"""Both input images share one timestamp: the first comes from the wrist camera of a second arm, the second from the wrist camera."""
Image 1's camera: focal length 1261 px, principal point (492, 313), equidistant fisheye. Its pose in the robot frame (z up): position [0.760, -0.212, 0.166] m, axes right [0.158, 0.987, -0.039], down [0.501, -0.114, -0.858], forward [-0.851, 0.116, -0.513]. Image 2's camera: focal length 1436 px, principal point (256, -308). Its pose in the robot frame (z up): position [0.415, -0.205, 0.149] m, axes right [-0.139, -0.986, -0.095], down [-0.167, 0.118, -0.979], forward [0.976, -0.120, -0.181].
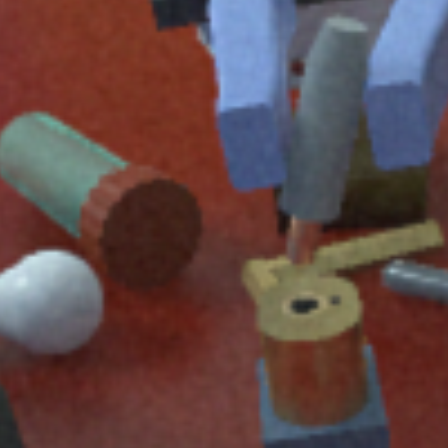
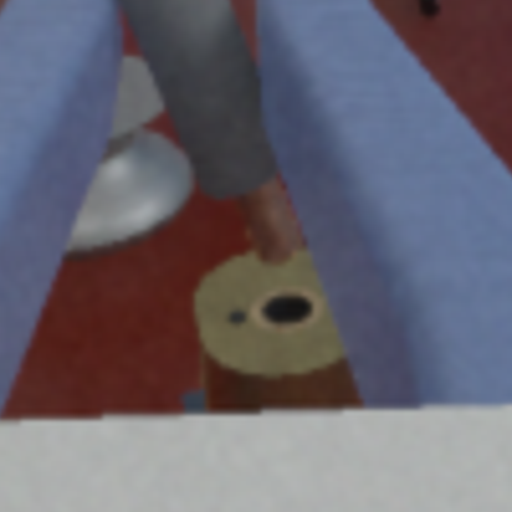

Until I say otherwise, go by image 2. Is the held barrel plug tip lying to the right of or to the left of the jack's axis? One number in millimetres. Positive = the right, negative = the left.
+0.1
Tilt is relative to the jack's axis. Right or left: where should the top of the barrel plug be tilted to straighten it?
right
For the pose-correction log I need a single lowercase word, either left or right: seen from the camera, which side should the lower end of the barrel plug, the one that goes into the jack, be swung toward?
left
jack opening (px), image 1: (304, 305)
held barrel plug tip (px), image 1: (299, 261)
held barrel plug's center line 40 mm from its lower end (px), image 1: (340, 54)
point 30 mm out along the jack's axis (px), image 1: (284, 154)
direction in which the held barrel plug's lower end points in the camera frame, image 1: [-0.24, 0.84, 0.49]
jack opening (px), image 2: (287, 309)
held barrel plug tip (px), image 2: (282, 253)
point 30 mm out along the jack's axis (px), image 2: (262, 60)
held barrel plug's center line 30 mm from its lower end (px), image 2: (180, 14)
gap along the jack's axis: 8.1 mm
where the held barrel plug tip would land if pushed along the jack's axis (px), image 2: (289, 320)
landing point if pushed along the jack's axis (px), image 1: (304, 300)
